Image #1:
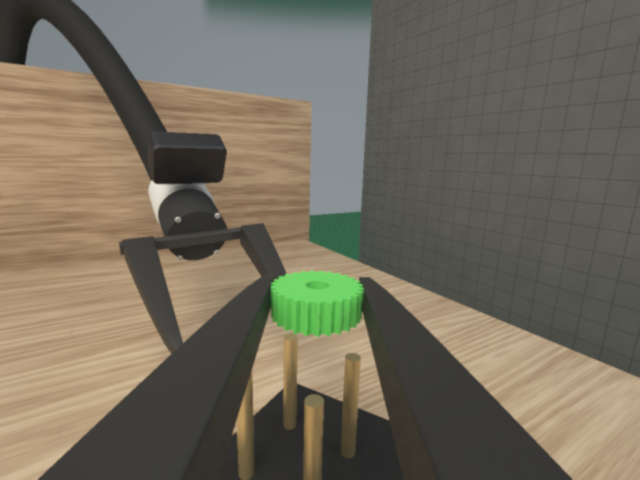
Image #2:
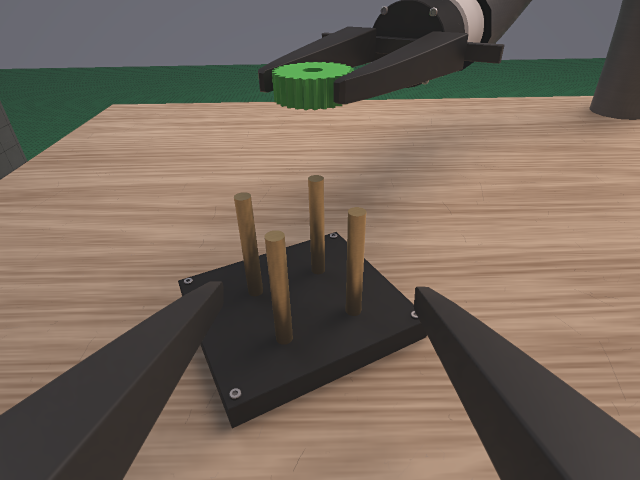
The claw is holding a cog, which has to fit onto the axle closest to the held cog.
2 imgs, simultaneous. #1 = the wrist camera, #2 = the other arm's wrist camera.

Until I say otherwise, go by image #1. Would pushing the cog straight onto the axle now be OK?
Yes. It's lined up and straight, so guide it straight on.
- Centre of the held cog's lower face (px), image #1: (316, 314)
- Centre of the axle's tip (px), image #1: (314, 400)
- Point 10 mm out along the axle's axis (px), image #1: (314, 381)
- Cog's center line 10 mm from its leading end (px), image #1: (317, 292)
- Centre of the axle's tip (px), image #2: (315, 178)
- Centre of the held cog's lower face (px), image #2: (313, 98)
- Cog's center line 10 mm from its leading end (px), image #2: (313, 77)
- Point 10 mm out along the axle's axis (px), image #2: (315, 161)
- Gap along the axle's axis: 43.0 mm
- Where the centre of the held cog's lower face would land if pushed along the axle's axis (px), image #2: (315, 178)
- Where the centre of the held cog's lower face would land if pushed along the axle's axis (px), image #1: (314, 400)
